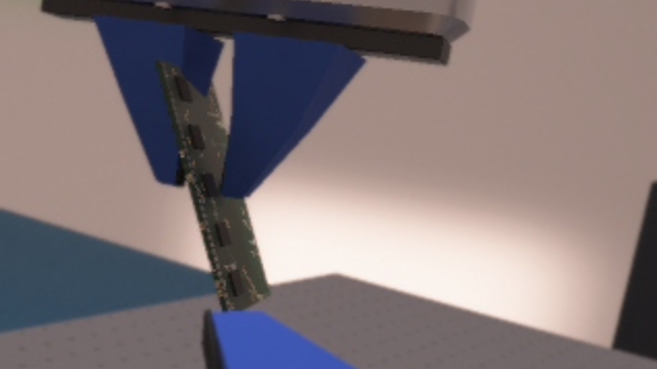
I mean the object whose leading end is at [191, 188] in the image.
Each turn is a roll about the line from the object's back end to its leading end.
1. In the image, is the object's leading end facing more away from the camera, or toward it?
toward

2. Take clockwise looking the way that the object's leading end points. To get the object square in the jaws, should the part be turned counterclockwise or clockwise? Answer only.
counterclockwise
